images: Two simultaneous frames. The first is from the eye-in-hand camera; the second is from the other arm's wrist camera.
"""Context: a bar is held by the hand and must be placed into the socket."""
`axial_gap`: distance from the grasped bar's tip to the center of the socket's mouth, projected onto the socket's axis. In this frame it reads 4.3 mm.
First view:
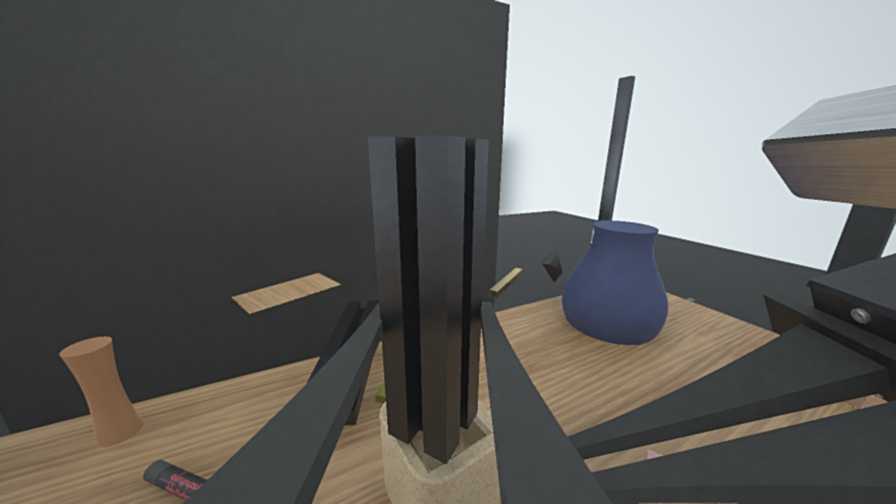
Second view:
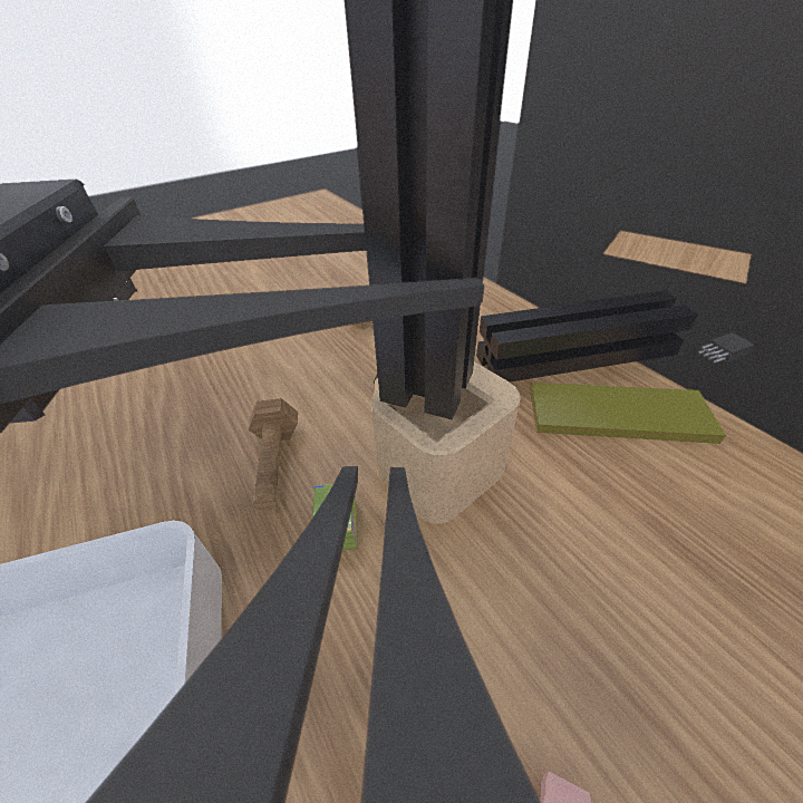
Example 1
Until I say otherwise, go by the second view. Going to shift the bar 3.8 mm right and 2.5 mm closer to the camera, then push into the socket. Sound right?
No. Turn the bar 27° clockwise, as seen from its rear end. Then make that move, and guide it straight in.

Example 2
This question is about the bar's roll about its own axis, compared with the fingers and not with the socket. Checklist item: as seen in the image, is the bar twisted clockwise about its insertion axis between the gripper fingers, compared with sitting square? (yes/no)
Yes
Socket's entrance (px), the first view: (441, 424)
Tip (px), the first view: (434, 423)
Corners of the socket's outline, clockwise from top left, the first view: (398, 418), (450, 392), (486, 431), (430, 467)
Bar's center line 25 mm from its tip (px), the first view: (434, 378)
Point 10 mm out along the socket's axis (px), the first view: (441, 407)
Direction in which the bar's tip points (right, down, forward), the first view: [-0.01, 0.95, 0.30]
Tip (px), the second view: (427, 386)
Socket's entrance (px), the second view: (436, 398)
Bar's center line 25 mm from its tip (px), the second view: (428, 335)
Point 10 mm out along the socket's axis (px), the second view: (437, 380)
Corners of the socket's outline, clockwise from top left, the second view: (385, 397), (437, 366), (489, 399), (436, 437)
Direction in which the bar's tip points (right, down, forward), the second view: [0.03, 0.73, 0.68]
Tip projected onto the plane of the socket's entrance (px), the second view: (427, 394)
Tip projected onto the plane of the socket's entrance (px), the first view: (434, 430)

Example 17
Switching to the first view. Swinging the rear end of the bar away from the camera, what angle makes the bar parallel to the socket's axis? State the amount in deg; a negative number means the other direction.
0
